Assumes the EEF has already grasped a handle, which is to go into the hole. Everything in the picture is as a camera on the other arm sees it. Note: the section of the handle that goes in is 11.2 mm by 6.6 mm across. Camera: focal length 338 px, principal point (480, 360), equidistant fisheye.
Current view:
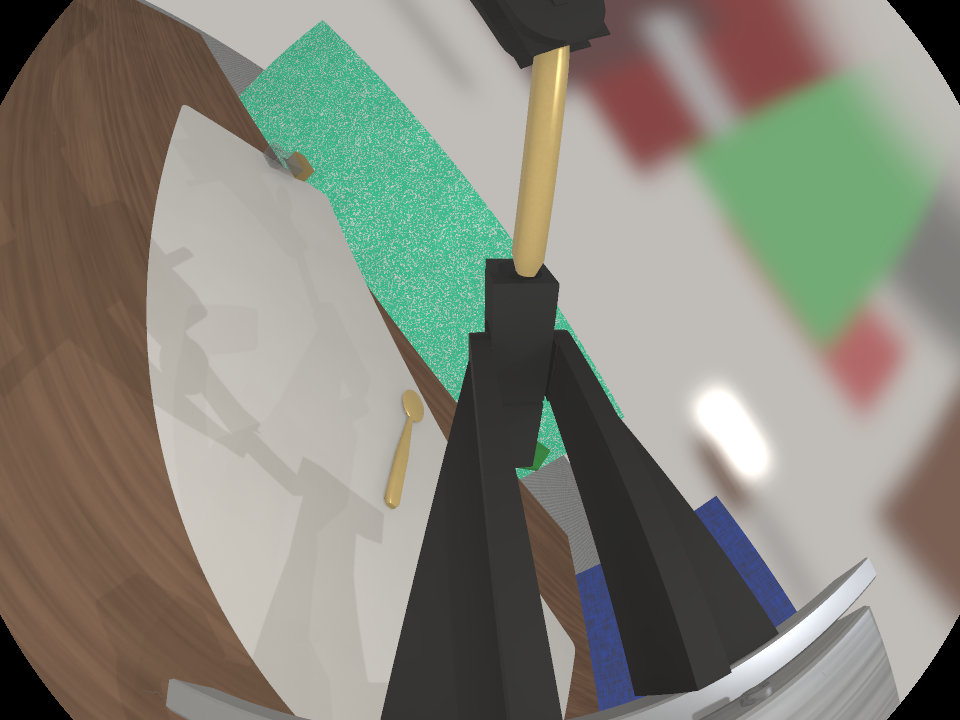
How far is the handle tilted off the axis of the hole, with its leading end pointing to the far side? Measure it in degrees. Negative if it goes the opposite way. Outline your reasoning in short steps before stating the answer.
Leading end at (525, 272)
50 mm back along its center line: (550, 62)
If it were straight, that would be at (532, 55)
The difference has a component of 4.2 px to the far side
At about 1.27 px/mm, that's 4.2 / 1.27 = 3.3 mm
Its rear end leans asin(3.3 / 50) = 4° that way, so its leading end points to the near side
So: -4

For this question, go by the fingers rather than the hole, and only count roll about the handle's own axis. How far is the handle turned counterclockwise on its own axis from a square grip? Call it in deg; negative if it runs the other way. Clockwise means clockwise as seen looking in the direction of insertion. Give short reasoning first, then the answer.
Across its leading end, its midline runs from (516, 272) to (533, 273)
Square in the fingers, that would run from (516, 272) to (533, 273)
So it's rolled about 0°
So: 0

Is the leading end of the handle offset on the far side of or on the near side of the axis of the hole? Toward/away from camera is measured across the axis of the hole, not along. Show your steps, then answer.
Leading end at (525, 272), hole at (519, 269)
Gap along the axis ≈ 2.3 mm
Pushed straight in, it lands at (524, 282)
Its miss has a component of 12.0 px to the near side
Scale that way ≈ 1.32 px/mm
Offset = 12.0 / 1.32 = 9.1 mm
So: Near side

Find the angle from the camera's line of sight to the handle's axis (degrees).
75°
